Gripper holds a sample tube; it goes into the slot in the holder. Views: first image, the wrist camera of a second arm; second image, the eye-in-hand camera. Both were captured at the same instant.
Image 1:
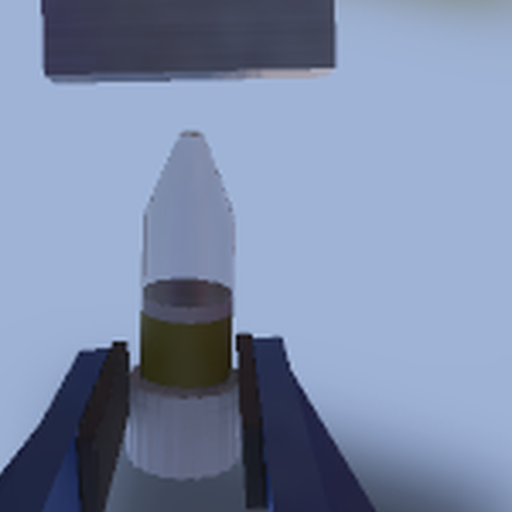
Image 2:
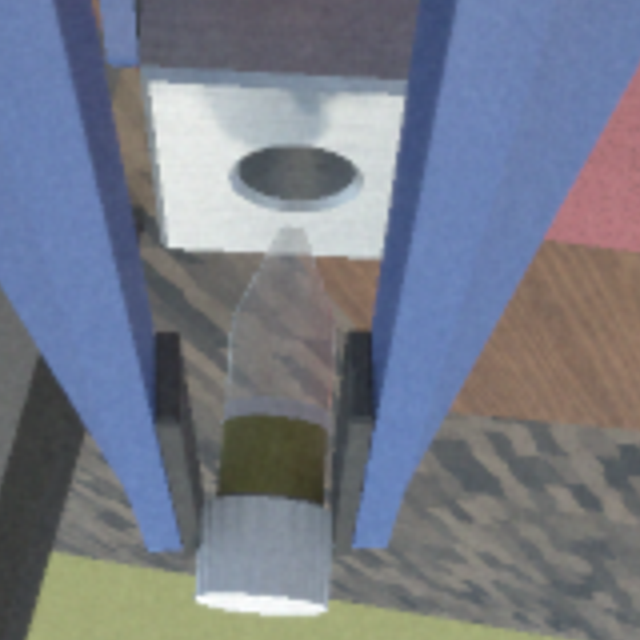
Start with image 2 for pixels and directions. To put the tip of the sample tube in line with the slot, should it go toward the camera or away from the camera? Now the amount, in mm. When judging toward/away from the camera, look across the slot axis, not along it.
away, 4 mm

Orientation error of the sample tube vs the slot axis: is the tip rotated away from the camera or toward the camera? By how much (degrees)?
toward, 4 deg

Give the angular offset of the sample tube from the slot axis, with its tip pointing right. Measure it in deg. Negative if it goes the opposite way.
3
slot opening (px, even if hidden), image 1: x=193, y=69
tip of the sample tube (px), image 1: x=192, y=133
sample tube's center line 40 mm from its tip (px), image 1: x=184, y=408
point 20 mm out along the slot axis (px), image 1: x=196, y=209
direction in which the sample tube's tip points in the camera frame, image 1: [0.03, -0.99, -0.13]
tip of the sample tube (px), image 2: x=292, y=232
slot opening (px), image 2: x=296, y=180
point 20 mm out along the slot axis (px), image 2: x=292, y=330
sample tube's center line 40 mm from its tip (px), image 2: x=265, y=550
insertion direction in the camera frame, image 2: [0.02, -0.99, 0.14]
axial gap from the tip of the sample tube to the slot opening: 9 mm
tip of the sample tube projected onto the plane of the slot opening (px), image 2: x=294, y=166
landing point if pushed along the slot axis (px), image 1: x=190, y=71
